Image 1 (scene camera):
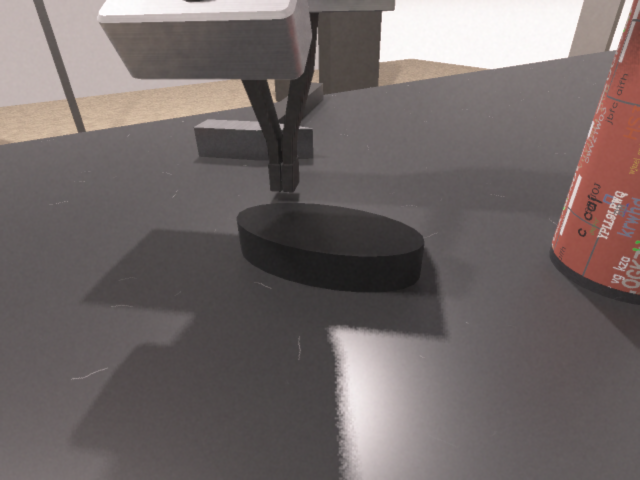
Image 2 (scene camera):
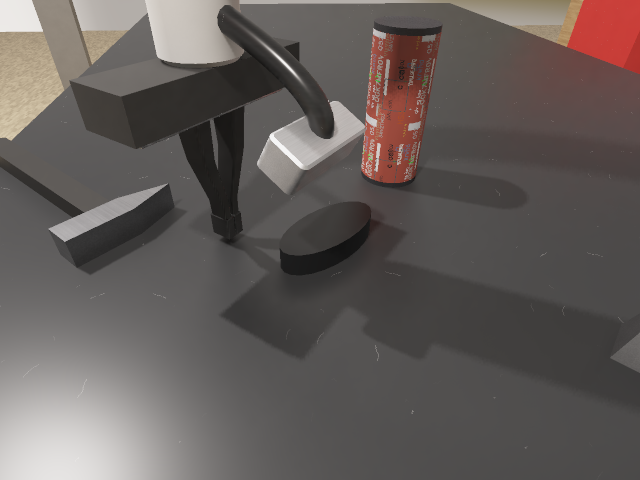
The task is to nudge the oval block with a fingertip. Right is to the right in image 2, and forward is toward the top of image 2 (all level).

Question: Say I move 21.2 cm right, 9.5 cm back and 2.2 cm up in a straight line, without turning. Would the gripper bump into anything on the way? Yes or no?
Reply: Yes
